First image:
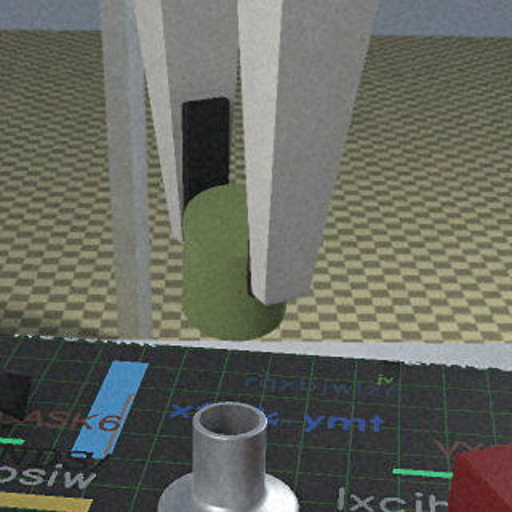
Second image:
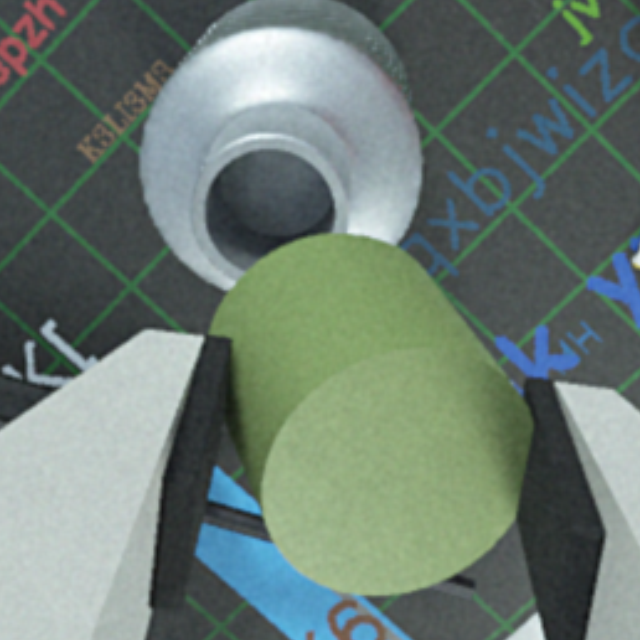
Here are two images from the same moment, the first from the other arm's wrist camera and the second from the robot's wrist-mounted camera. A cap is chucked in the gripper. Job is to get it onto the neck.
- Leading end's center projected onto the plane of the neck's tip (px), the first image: [232, 437]
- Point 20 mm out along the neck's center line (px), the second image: [258, 262]
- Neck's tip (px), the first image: [229, 419]
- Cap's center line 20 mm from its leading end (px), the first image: [239, 227]
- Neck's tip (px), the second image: [269, 213]

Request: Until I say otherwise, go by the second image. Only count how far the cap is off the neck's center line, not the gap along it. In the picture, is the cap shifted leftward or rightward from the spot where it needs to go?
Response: It's shifted rightward.

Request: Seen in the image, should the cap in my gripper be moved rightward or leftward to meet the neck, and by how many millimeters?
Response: Leftward, 7 mm

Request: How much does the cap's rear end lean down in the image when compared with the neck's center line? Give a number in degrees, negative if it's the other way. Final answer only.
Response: +9

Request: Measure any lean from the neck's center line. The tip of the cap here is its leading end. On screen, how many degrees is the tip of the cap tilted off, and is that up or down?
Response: 9°, up

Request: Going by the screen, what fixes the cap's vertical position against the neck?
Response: Bring it higher

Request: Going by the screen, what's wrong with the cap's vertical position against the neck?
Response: It's low
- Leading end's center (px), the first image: [234, 305]

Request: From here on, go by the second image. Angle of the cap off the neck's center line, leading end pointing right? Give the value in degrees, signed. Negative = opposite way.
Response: -16

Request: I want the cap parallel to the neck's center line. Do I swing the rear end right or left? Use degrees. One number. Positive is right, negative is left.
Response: -16
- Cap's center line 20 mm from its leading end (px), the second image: [394, 463]
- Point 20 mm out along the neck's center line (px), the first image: [230, 340]
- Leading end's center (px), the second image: [326, 345]
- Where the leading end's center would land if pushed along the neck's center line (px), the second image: [332, 252]
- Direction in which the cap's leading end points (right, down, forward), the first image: [-0.06, 0.58, 0.81]

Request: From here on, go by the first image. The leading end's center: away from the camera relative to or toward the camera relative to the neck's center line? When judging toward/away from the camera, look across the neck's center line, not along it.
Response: Toward
